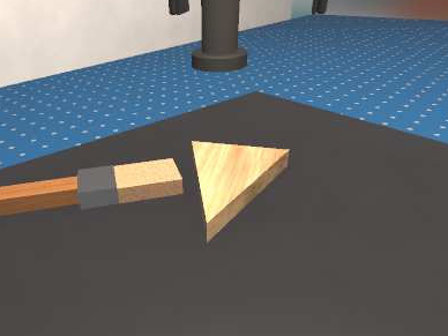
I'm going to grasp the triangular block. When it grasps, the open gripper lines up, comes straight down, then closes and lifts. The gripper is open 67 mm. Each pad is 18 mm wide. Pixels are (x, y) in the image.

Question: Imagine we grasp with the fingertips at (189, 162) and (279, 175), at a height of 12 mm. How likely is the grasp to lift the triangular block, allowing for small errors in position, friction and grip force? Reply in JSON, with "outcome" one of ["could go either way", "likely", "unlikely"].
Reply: {"outcome": "could go either way"}
